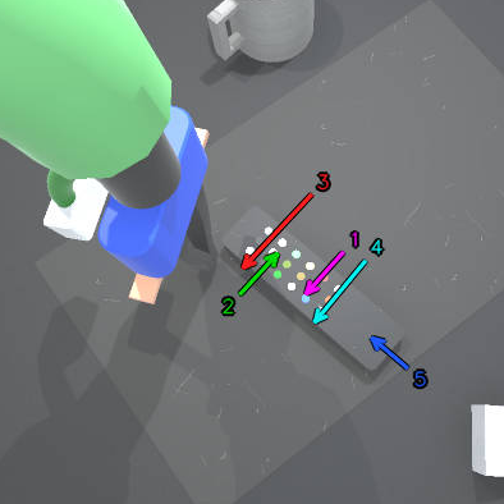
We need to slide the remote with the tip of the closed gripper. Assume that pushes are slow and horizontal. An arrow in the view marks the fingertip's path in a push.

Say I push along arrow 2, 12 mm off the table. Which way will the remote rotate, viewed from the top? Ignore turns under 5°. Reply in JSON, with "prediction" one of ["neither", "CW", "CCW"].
{"prediction": "CW"}
